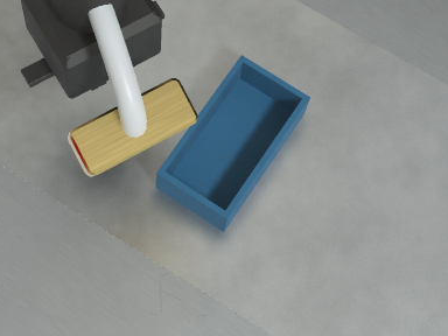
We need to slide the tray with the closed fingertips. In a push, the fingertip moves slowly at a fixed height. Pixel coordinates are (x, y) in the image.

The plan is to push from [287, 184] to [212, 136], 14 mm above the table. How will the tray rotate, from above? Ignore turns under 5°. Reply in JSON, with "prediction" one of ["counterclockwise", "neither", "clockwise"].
{"prediction": "clockwise"}
